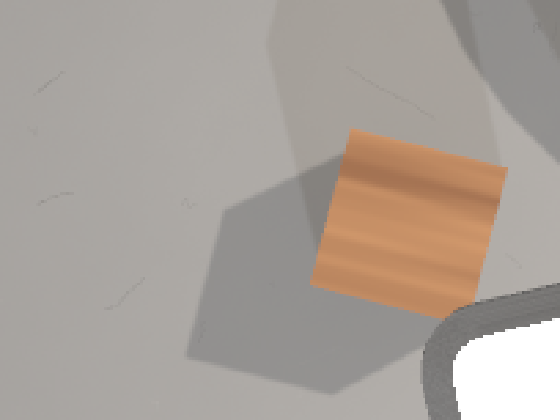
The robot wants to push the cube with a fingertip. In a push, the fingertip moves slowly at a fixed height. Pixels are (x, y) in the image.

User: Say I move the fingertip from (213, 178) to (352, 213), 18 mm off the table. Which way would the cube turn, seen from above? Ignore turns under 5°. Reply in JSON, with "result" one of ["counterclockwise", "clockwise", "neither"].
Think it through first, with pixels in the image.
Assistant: In the image, it goes mostly right.
The center of mass is at (412, 230).
The push's line passes through the center of mass.
Pushing right, through the center of mass, slides it with almost no turn.
Answer: {"result": "neither"}
